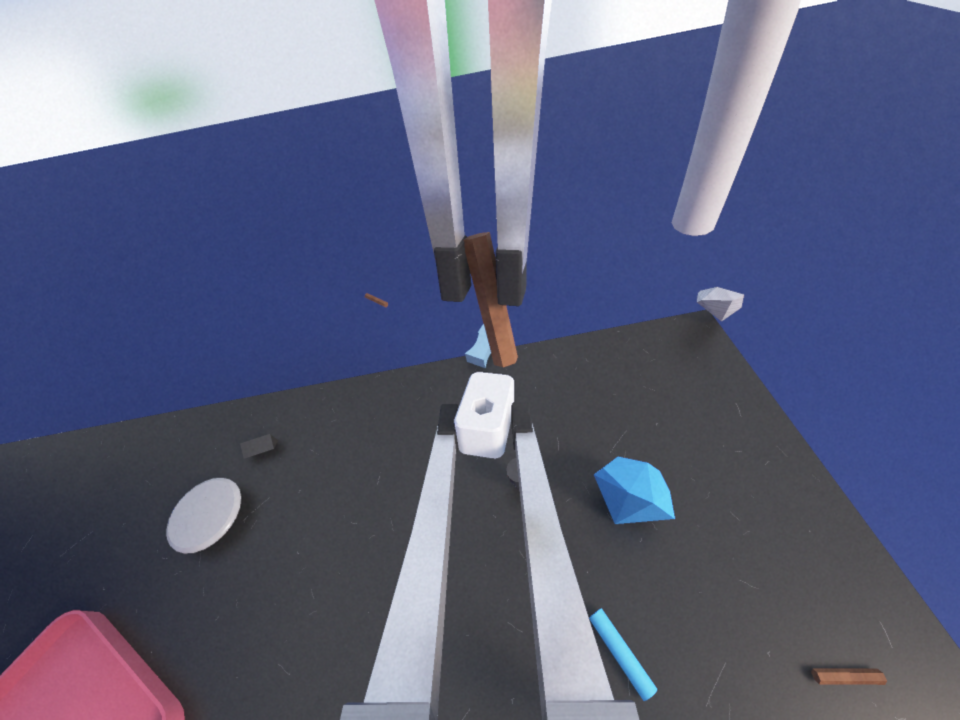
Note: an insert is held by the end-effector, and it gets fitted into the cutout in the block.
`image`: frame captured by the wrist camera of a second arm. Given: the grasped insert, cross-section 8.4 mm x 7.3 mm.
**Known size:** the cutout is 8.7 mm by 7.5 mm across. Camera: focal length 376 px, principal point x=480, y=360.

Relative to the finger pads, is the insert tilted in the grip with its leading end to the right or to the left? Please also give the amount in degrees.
Right, 13°
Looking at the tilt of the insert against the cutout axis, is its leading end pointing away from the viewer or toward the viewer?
Toward
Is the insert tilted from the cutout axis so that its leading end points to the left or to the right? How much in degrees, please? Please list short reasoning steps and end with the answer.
Leading end at x=505, y=361
30 mm back along its center line: x=484, y=273
If it were straight, that would be at x=503, y=279
The difference has a component of 18.0 px to the left
At about 3.44 px/mm, that's 18.0 / 3.44 = 5.2 mm
Its back end leans asin(5.2 / 30) = 10° that way, so its leading end points to the right
Final answer: Right, 10°
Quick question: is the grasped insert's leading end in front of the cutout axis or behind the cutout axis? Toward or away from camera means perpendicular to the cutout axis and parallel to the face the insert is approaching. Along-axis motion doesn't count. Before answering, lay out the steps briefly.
Leading end at x=505, y=361, cutout at x=482, y=405
Gap along the axis ≈ 22.9 mm
Pushed straight in, it lands at x=507, y=408
Its miss has a component of 3.6 px toward the viewer
Scale that way ≈ 1.96 px/mm
Offset = 3.6 / 1.96 = 1.8 mm
Final answer: In front
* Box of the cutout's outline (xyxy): [471, 398, 493, 414]
